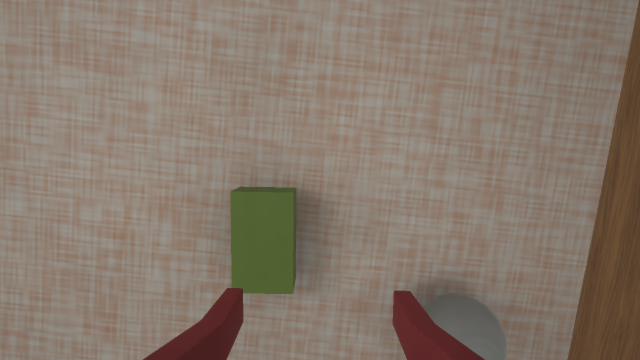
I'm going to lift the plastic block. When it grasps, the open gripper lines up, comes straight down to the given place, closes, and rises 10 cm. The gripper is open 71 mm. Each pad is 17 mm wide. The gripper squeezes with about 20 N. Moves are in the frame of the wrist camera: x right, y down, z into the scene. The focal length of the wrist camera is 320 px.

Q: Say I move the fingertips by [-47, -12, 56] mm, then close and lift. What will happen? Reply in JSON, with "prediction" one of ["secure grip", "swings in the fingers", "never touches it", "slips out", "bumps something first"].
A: {"prediction": "secure grip"}
